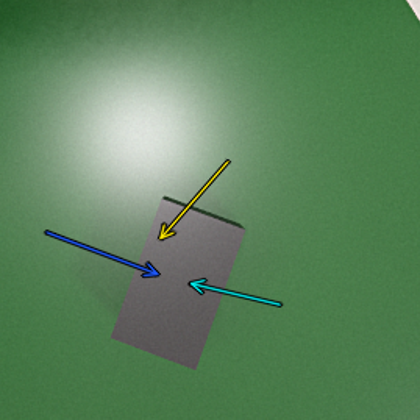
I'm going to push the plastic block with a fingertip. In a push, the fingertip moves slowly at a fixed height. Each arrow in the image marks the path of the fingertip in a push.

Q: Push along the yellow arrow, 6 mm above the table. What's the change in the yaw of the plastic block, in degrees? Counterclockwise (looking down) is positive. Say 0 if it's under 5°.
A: 17
